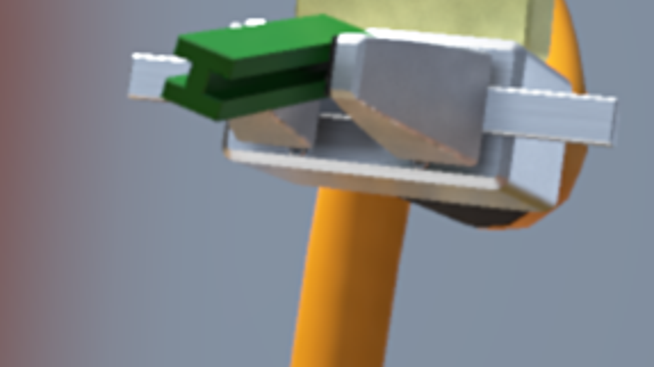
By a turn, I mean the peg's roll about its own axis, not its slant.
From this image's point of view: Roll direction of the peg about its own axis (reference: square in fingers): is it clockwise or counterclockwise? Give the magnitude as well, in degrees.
Clockwise, 15°
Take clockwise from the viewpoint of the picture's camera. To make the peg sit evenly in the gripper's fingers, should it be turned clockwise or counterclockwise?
Counterclockwise
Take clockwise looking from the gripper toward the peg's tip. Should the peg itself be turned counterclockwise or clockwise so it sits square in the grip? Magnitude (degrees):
Clockwise, 15°
